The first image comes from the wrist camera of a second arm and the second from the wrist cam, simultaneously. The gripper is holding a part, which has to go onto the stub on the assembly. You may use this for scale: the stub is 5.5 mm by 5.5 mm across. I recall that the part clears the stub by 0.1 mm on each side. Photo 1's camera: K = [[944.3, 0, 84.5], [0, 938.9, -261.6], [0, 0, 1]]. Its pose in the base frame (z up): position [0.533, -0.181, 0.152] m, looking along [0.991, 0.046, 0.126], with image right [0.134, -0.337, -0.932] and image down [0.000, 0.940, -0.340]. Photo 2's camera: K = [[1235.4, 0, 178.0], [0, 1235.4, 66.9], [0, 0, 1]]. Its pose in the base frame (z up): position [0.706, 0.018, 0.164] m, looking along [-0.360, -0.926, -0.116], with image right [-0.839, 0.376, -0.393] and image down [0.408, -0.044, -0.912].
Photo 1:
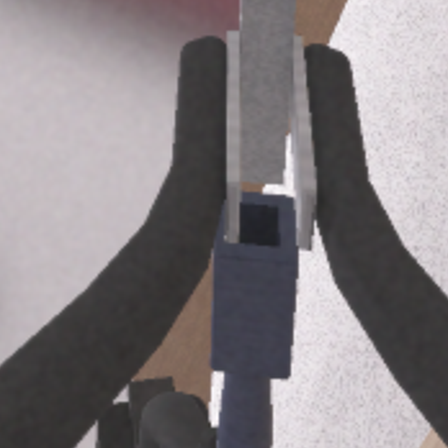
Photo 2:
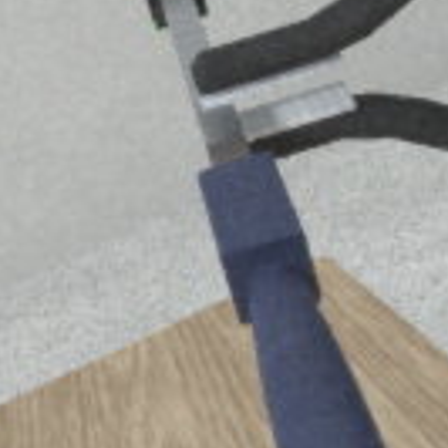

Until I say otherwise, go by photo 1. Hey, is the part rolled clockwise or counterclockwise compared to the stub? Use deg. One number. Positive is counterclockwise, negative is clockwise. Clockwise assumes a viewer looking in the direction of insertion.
0
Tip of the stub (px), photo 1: (259, 164)
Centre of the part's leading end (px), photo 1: (255, 224)
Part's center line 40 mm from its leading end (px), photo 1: (245, 432)
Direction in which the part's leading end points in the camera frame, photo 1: [-0.03, -0.92, -0.39]
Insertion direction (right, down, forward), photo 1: [-0.03, -0.92, -0.39]
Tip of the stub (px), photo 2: (230, 158)
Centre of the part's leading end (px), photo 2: (242, 192)
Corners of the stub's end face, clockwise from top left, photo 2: (205, 146), (244, 134), (254, 169), (216, 180)
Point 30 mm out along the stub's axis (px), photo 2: (271, 278)
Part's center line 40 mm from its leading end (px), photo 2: (309, 387)
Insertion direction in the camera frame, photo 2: [-0.12, -0.39, 0.91]
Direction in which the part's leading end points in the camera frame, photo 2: [-0.12, -0.39, 0.91]
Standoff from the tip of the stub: 9.8 mm
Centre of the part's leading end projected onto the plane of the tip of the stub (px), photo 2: (230, 157)
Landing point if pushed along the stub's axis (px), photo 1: (258, 164)
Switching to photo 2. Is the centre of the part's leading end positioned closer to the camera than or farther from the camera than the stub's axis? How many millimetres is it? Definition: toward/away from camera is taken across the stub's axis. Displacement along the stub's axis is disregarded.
Closer, 0.1 mm
